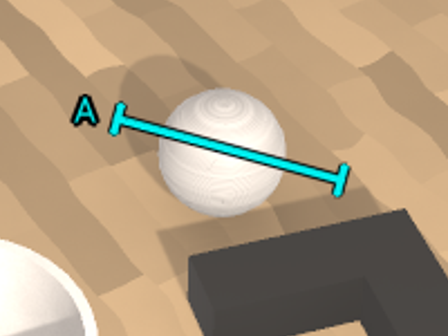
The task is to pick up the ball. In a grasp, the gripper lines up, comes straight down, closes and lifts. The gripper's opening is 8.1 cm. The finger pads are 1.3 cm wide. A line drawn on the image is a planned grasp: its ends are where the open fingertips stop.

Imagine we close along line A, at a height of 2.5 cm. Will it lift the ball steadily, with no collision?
Yes
